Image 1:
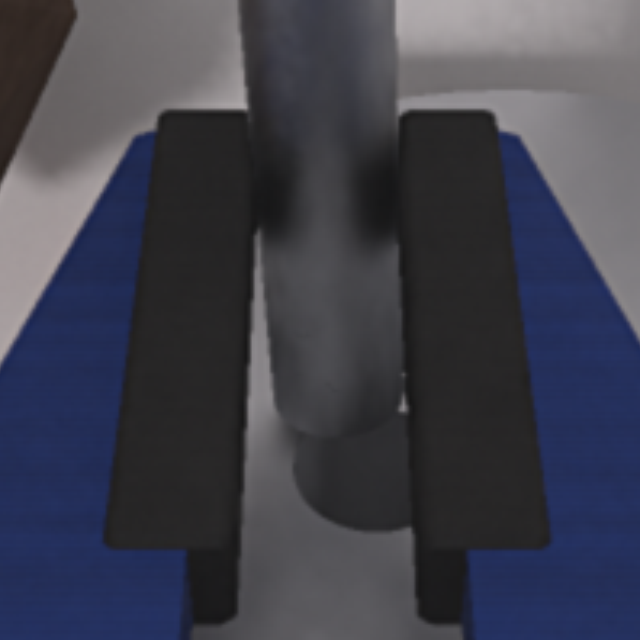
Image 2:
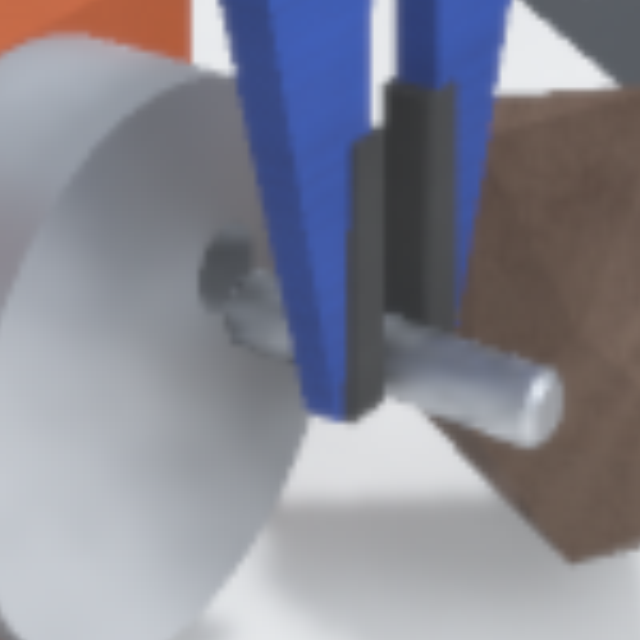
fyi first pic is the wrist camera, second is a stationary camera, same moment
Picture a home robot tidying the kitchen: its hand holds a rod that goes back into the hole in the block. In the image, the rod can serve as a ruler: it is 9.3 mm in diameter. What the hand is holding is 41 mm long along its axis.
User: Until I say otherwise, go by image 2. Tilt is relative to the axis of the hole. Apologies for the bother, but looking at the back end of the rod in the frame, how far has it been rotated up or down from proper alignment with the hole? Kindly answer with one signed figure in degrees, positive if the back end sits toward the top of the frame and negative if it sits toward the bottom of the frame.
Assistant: -2°
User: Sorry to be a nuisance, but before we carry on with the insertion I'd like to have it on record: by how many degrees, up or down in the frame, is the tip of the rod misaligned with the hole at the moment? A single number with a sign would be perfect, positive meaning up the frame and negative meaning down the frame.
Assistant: +2°
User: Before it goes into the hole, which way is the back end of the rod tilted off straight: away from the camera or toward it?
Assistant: The back end is tilted 4° away from the camera.
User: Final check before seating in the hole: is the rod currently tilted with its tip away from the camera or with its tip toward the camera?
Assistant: It is tilted with its tip 4° toward the camera.
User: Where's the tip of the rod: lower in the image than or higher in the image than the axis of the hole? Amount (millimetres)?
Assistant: 3.6 mm lower
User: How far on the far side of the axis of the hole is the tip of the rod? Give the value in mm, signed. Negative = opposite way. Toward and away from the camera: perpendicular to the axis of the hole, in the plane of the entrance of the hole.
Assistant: 5.0
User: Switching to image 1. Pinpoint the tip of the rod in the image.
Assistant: (339, 402)
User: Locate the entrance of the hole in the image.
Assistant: (374, 467)
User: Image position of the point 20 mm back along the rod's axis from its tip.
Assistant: (326, 171)
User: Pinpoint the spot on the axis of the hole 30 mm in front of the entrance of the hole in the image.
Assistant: (385, 114)
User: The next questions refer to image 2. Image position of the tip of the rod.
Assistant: (241, 305)
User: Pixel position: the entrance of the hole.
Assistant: (226, 268)
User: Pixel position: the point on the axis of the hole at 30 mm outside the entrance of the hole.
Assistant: (446, 335)
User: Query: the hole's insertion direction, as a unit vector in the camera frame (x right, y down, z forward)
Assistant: [-0.76, -0.22, 0.61]
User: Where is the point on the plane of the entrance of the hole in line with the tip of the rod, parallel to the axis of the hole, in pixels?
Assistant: (238, 304)
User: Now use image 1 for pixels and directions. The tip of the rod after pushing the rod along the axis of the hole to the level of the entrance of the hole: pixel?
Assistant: (339, 406)
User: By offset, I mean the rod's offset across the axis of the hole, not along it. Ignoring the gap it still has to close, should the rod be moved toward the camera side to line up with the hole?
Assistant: Yes
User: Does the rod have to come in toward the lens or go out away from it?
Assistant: in
